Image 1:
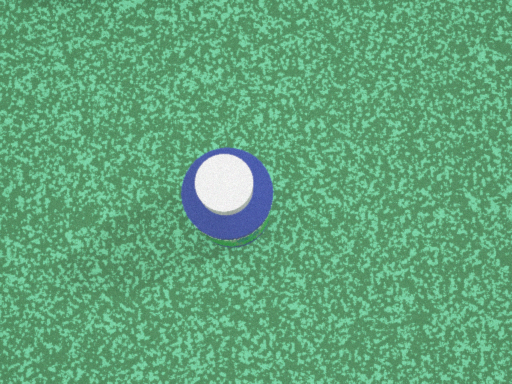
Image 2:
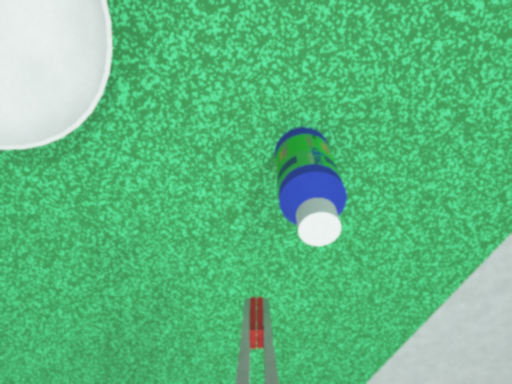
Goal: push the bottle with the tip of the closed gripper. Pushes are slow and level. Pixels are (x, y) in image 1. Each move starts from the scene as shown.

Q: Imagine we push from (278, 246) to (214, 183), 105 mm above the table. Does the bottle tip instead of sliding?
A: Yes.

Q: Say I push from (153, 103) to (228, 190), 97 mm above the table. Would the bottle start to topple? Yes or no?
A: Yes
